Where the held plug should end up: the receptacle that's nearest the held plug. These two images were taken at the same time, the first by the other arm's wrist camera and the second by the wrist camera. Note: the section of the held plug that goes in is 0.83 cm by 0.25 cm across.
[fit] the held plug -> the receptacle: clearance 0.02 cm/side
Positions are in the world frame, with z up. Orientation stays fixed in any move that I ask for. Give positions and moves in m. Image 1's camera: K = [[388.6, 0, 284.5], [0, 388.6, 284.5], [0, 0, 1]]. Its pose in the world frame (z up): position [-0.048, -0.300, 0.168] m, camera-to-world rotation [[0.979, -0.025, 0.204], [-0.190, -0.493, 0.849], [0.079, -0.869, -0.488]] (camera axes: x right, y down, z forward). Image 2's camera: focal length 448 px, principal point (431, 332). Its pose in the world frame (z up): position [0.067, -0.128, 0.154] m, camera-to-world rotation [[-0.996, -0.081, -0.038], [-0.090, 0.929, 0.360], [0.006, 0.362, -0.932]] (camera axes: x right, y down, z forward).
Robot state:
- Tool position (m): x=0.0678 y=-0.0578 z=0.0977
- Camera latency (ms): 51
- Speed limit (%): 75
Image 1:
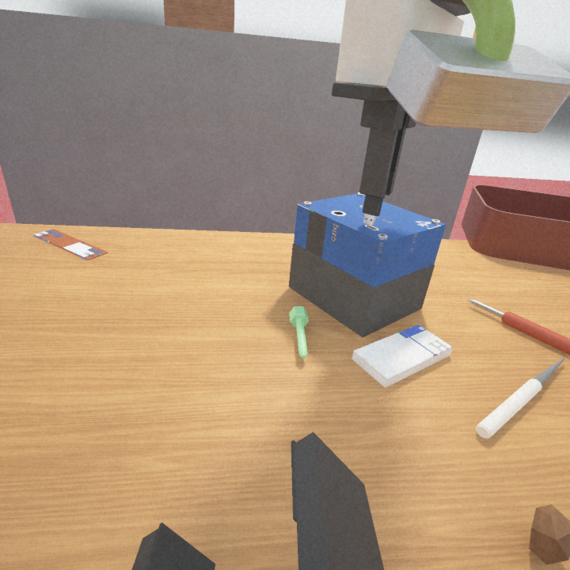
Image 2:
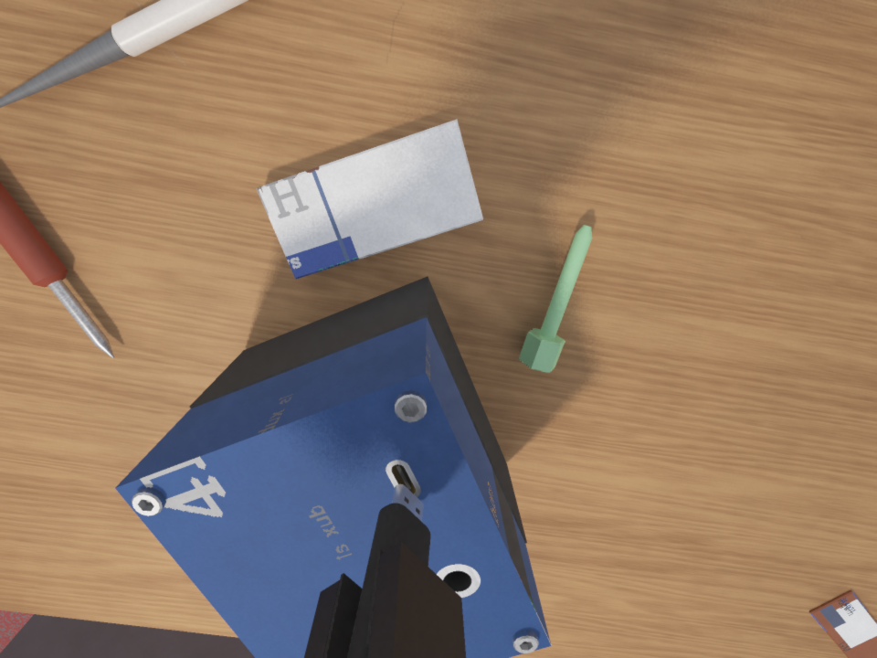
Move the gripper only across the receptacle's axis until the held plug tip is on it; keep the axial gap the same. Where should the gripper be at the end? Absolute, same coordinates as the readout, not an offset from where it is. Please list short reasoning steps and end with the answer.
Now at x=0.0678 y=-0.0578 z=0.0977
Move by x=0.0015 y=-0.0028 z=0.0000
x: 0.0678 + 0.0015 = 0.0693
y: -0.0578 - 0.0028 = -0.0606
z: 0.0977 + 0.0000 = 0.0977
So: x=0.0693 y=-0.0606 z=0.0977
